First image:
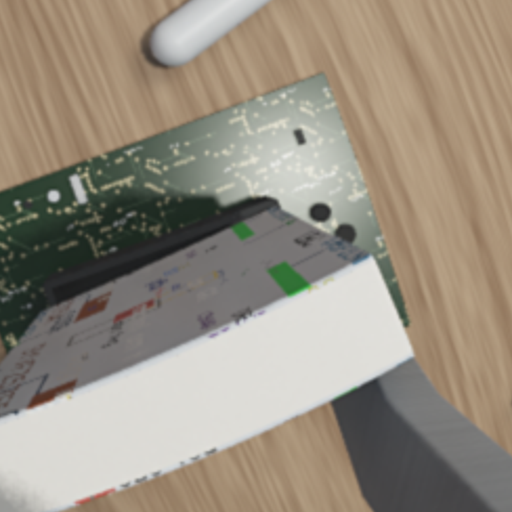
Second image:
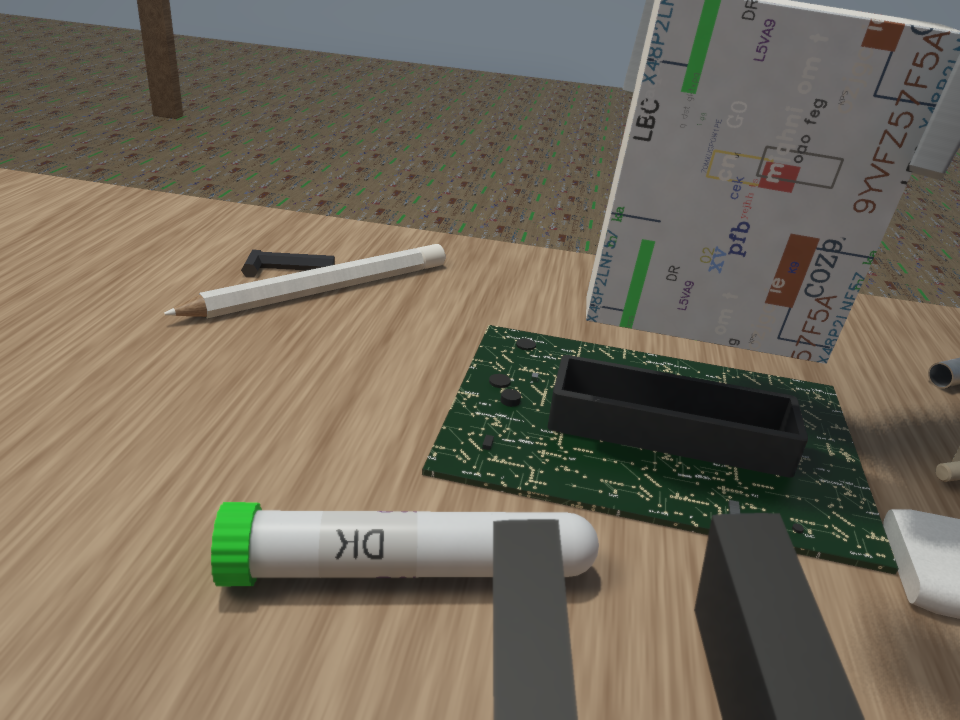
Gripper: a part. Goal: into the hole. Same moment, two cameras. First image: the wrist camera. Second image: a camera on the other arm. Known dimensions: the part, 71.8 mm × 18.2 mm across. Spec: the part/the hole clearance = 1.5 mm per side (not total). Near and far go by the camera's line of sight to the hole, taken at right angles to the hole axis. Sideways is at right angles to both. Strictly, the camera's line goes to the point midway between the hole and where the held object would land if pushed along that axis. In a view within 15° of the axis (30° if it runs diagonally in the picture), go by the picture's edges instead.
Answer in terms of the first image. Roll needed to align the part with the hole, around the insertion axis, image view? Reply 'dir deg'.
cw 5
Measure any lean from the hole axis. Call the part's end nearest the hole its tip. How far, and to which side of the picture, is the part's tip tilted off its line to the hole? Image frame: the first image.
3° to the right
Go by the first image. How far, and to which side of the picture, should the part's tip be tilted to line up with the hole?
3° to the left
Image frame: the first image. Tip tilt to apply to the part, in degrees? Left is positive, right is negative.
+3°
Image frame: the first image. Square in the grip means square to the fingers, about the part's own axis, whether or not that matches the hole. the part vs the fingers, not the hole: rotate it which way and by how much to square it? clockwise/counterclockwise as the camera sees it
clockwise, 26°
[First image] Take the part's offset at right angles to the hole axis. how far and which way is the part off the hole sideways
2.4 mm left
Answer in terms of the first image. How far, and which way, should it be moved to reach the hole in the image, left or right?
2.4 mm right
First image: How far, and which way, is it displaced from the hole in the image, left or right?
2.4 mm left
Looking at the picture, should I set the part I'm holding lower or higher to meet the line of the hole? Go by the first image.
lower
